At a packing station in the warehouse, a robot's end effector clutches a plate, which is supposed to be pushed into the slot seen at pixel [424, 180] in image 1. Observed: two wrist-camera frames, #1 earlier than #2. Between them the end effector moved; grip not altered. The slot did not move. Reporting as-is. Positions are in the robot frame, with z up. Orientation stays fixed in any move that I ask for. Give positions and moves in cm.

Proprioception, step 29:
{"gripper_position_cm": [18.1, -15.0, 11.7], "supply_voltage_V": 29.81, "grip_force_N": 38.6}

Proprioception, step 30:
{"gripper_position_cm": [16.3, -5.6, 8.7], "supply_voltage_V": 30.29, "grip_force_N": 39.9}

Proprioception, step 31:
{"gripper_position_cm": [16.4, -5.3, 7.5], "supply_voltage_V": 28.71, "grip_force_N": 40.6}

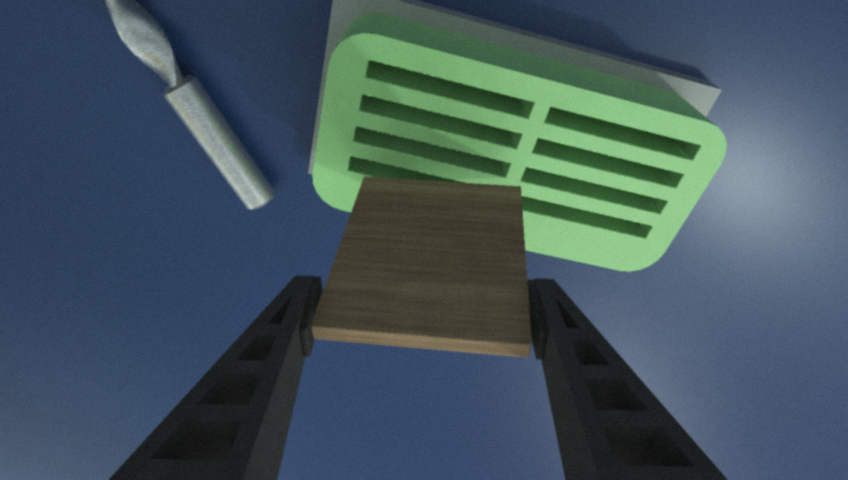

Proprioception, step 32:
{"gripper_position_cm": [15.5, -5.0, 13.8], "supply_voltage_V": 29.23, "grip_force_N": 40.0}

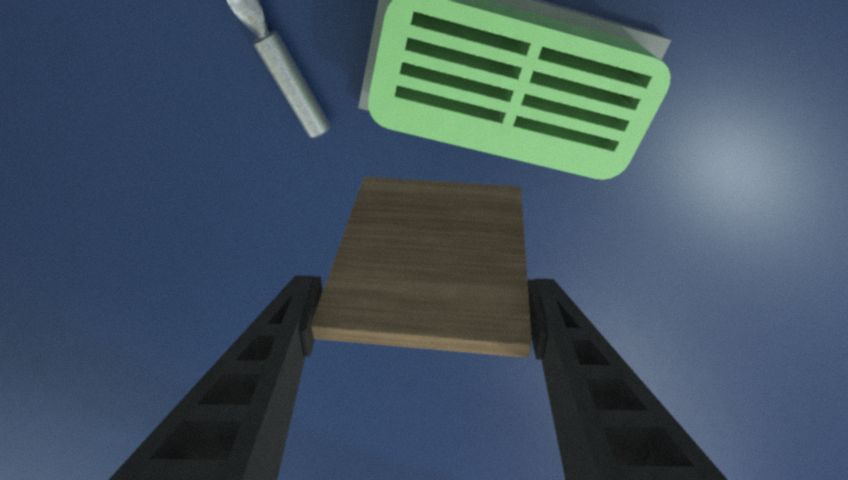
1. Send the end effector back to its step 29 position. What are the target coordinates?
[18.1, -15.0, 11.7]
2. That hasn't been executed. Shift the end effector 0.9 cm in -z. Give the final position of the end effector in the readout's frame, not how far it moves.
[15.5, -5.0, 12.9]
